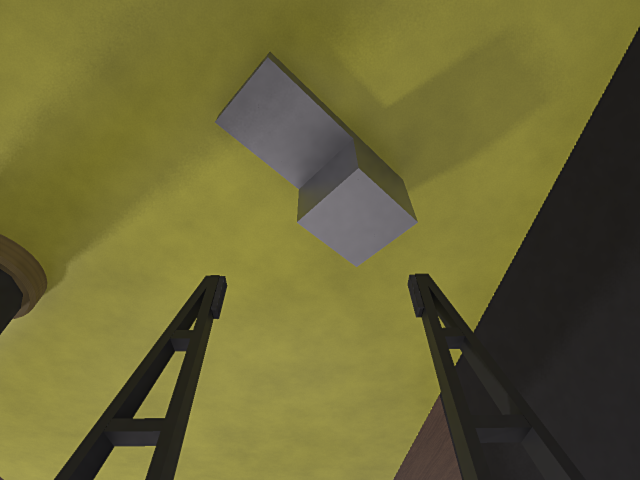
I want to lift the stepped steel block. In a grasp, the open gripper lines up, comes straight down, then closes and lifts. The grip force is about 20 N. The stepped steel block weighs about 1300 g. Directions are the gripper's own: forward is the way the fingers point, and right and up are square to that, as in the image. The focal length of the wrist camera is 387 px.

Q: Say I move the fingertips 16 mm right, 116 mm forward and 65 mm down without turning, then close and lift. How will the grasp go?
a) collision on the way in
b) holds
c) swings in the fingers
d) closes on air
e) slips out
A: e
